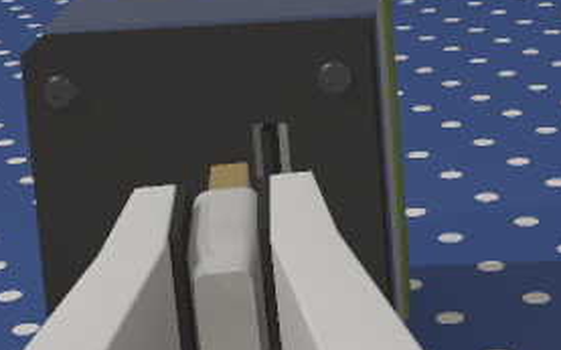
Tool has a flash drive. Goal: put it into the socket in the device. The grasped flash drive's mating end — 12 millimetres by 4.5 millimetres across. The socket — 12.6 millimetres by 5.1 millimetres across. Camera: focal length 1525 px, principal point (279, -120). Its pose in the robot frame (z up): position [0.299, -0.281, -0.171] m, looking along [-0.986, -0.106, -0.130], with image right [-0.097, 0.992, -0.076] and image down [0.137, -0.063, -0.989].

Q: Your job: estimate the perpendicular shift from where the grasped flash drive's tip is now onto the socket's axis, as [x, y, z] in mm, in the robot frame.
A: [0.0, 0.4, -6.7]
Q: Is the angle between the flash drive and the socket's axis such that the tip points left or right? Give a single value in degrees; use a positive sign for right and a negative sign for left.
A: -5.7
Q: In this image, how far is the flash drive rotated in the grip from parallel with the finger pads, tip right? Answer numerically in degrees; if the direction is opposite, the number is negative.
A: 0.0
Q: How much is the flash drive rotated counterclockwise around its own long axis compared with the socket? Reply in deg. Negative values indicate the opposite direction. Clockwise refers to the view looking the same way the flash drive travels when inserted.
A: 1.2
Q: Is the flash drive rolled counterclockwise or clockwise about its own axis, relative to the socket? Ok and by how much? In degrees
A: counterclockwise, 1.2°
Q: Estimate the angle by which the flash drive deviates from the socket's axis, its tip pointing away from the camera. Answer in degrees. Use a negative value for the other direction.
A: 2.3
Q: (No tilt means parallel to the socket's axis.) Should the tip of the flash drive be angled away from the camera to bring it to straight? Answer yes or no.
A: no
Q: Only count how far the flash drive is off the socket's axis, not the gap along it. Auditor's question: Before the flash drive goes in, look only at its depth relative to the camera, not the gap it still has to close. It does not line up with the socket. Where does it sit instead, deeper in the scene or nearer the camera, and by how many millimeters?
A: Nearer the camera, 6.1 mm
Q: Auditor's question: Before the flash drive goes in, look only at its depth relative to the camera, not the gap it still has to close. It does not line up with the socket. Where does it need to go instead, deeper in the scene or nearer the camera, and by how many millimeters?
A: Deeper in the scene, 6.1 mm
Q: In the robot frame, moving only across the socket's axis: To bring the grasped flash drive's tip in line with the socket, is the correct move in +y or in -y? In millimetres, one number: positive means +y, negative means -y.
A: 0.4
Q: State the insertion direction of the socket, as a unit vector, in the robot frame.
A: [-1.00, 0.00, 0.00]
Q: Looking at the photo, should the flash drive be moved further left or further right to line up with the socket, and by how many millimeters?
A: Further right, 2.9 mm
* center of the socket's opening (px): (272, 164)
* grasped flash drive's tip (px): (234, 210)
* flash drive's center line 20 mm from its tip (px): (230, 273)
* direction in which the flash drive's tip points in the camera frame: [-0.01, -0.13, 0.99]
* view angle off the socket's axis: 19.3°
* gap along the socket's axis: 37.7 mm
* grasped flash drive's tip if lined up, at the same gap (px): (241, 263)
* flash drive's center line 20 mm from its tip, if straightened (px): (211, 274)
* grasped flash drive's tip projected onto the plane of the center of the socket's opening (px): (266, 120)
